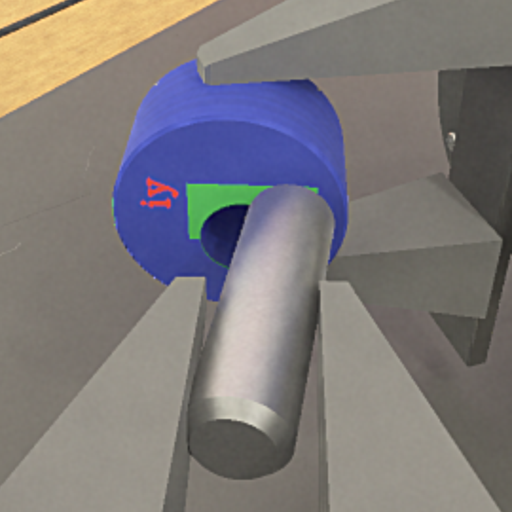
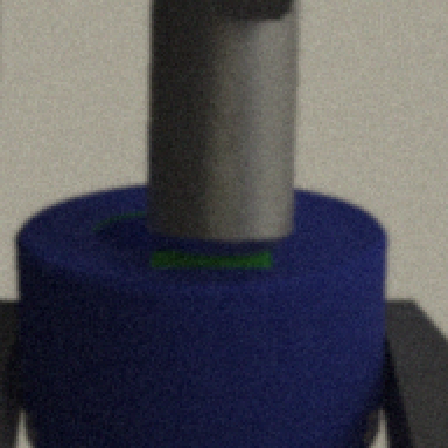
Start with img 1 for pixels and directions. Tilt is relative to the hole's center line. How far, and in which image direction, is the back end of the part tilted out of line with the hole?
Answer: 8° to the left

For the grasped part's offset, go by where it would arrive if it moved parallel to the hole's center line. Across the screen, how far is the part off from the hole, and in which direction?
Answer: 9 mm to the right

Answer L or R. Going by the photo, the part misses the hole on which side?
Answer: R

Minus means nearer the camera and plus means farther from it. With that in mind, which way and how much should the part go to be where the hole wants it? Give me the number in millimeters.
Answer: +7 mm

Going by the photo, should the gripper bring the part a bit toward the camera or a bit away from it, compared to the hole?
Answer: A bit away from the camera, 7 mm.
